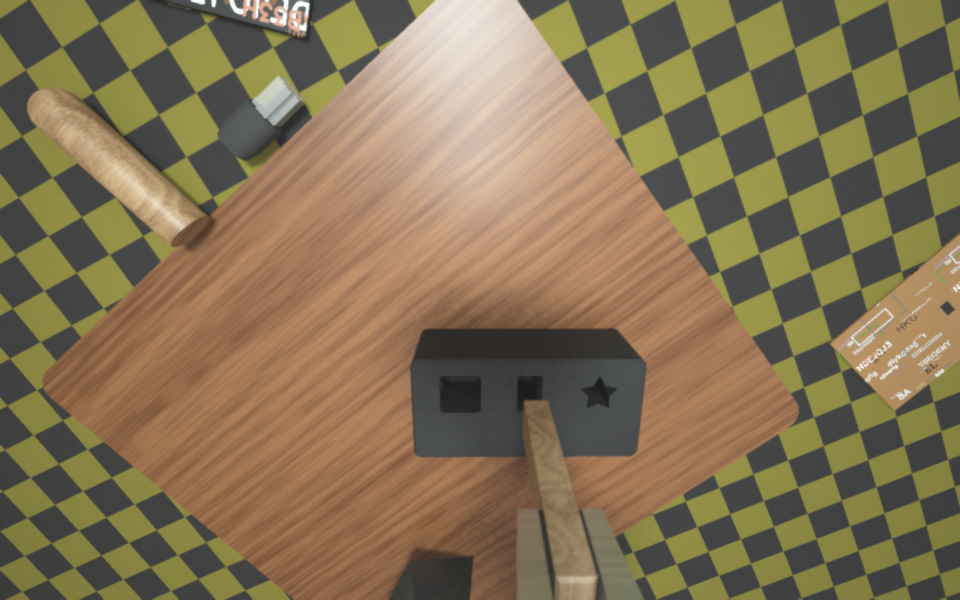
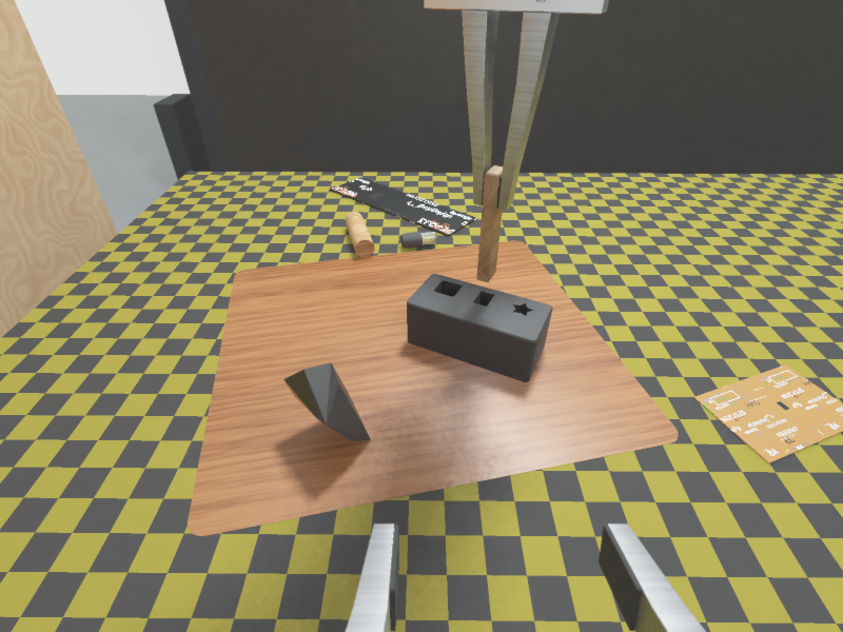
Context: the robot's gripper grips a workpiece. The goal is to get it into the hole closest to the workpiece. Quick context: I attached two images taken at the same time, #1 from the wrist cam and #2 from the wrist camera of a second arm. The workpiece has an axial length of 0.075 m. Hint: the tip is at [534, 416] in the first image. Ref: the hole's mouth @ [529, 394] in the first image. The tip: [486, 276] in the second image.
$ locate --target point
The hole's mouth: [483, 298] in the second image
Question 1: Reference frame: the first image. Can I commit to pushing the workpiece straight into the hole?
Yes. It's lined up and straight, so guide it straight in.
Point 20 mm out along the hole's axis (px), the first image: [535, 420]
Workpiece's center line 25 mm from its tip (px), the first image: [543, 459]
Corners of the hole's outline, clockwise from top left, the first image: [517, 376], [542, 376], [541, 411], [516, 411]
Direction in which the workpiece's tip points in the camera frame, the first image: [0.00, -0.29, 0.96]
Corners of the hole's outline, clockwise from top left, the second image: [481, 291], [494, 294], [486, 306], [473, 302]
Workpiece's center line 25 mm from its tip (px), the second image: [489, 245]
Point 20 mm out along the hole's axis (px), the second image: [486, 274]
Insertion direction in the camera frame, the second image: [0.00, 0.79, 0.61]
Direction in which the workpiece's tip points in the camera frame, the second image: [0.01, 0.79, 0.62]
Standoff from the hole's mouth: 18.2 mm
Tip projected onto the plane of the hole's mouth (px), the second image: [484, 298]
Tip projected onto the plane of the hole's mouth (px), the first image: [529, 393]
